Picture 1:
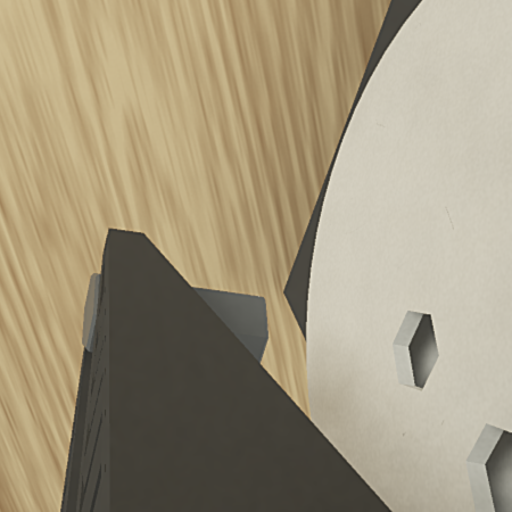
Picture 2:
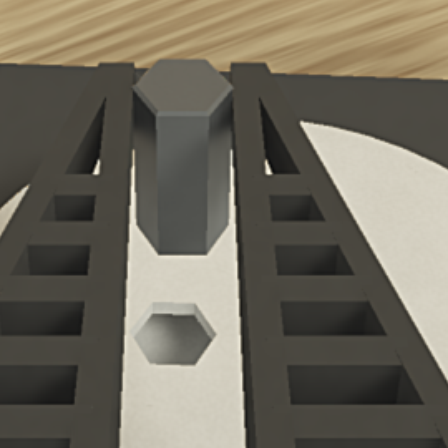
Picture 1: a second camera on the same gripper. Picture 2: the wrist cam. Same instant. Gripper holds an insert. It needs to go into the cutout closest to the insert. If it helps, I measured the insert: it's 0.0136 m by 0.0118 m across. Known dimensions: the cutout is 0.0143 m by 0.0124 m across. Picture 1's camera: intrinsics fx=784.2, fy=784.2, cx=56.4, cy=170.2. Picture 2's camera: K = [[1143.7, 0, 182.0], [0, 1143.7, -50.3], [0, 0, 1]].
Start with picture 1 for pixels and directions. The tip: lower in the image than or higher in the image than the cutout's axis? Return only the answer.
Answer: Lower
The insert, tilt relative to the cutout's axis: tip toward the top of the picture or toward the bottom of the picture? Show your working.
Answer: Tip at (255, 333)
20 mm back along its center line: (131, 316)
If it were straight, that would be at (132, 312)
The difference has a component of 3.7 px toward the bottom of the picture
At about 6.47 px/mm, that's 3.7 / 6.47 = 0.6 mm
Its rear end leans asin(0.6 / 20) = 2° that way, so its tip points toward the top of the picture
Answer: Up
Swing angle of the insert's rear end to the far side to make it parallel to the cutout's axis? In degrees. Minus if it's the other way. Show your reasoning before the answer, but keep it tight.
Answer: Tip at (255, 333)
20 mm back along its center line: (131, 316)
If it were straight, that would be at (132, 312)
The difference has a component of 0.6 px to the far side
At about 1.26 px/mm, that's 0.6 / 1.26 = 0.5 mm
Its rear end leans asin(0.5 / 20) = 1° that way, so its tip points to the near side
Answer: -1
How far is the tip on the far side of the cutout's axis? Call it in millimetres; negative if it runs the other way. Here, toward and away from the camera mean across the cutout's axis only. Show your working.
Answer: Picture 1: tip at (255, 333), cutout at (414, 349)
Picture 2: tip at (182, 227), cutout at (173, 332)
Let g be the gap along the axis, d the offset away from picture 1's camera, and s the offset downward in picture 1
s ≈ 1.7 mm
In picture 1 it looks 22.8 mm out along the axis: 0.87 g + 0.5 d = 22.8
In picture 2 it looks 0.6 mm across the axis (right is positive): -0.56 d - 0.83 s = 0.6
Solving: g = 28.3 mm, d = -3.6 mm
Answer: -3.6
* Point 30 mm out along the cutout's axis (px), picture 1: (239, 320)
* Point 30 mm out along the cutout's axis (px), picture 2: (179, 199)
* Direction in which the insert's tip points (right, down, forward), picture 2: [0.00, 0.84, 0.54]
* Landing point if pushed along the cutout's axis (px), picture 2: (176, 353)
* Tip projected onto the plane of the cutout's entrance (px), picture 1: (425, 362)
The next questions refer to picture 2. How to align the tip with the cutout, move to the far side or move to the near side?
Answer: Far side
